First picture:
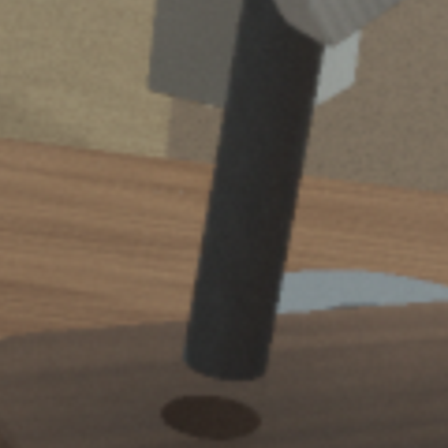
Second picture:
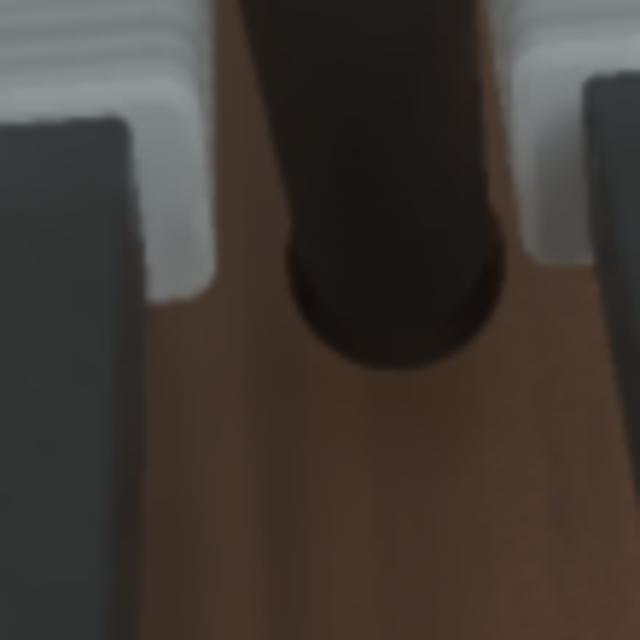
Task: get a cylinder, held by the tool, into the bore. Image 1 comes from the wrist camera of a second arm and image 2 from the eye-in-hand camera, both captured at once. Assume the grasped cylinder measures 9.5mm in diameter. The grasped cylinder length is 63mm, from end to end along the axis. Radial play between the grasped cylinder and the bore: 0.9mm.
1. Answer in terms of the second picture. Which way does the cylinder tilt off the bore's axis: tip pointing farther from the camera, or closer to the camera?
Farther
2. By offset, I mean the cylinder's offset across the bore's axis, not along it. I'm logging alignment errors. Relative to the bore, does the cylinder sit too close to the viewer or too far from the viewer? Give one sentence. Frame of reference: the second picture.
It sits too close to the viewer.
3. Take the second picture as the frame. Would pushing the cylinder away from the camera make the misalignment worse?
No
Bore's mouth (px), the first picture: x=210, y=416
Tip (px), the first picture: x=224, y=362
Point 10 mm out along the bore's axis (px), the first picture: x=220, y=334
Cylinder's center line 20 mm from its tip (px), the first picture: x=253, y=194
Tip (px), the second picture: x=393, y=230
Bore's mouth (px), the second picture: x=396, y=258
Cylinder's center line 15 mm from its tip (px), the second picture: x=378, y=131
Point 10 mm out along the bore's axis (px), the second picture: x=389, y=186
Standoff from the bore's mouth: 7 mm
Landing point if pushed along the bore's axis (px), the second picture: x=397, y=276
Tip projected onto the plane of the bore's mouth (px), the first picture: x=218, y=416
